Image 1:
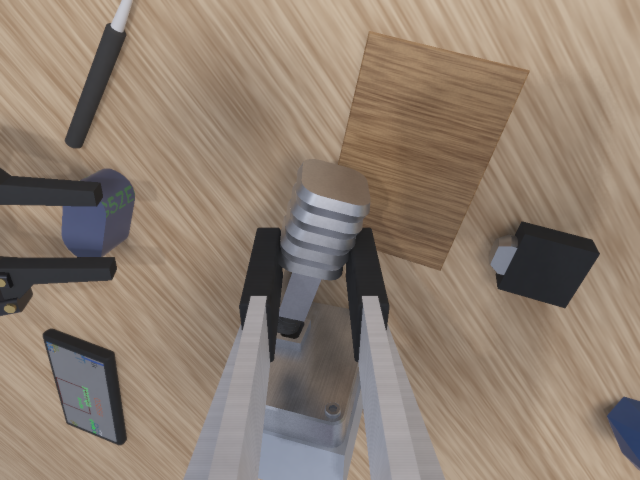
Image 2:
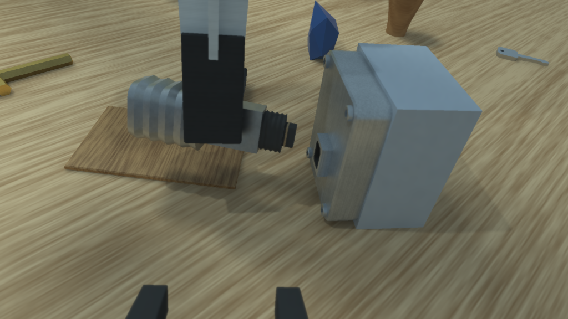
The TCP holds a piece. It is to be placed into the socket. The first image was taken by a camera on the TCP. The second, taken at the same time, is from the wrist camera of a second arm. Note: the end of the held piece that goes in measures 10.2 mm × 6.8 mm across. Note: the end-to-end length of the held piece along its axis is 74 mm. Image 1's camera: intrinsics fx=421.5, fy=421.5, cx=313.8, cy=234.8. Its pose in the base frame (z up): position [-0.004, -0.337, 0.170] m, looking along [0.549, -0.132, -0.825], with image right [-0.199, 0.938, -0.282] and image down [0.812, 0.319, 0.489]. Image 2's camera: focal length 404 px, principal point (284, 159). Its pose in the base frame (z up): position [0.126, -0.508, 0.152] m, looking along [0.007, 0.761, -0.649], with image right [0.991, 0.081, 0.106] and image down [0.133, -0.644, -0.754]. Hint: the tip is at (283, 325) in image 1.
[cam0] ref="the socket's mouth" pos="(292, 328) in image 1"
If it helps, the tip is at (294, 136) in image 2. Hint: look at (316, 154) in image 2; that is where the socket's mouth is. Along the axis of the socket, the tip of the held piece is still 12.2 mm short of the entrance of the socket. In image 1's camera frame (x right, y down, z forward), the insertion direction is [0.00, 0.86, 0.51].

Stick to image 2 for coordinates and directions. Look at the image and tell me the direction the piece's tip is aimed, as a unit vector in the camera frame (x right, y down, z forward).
[0.98, 0.20, -0.06]

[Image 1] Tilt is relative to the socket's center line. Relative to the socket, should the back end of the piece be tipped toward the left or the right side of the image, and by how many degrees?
Toward the left side, 16 degrees

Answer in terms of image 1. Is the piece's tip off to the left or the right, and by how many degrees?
The left, 16°

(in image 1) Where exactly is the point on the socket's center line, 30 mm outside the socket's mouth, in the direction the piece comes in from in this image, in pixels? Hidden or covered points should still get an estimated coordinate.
(291, 277)

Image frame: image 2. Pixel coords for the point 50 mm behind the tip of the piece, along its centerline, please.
(189, 115)

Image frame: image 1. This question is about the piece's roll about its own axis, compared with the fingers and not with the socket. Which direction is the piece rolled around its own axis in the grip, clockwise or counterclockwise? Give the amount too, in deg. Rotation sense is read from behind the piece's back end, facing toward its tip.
clockwise, 1°

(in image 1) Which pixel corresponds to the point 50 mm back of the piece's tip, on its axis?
(315, 236)

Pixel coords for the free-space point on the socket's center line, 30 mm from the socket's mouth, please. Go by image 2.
(254, 154)

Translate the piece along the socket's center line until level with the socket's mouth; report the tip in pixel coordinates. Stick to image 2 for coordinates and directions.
(320, 136)

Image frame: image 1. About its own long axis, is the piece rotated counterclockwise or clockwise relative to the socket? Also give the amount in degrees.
counterclockwise, 16°

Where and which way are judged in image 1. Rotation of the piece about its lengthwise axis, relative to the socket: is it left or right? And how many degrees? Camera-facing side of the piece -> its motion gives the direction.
right, 16°

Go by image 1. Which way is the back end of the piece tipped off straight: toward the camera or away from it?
The back end is tipped toward the camera.

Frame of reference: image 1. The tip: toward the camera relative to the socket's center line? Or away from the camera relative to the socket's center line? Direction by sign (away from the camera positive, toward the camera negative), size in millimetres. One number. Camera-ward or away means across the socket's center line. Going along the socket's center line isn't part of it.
-11

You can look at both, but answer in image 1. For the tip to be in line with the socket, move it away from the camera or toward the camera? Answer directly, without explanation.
away

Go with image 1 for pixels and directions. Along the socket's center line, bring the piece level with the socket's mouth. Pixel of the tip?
(284, 345)
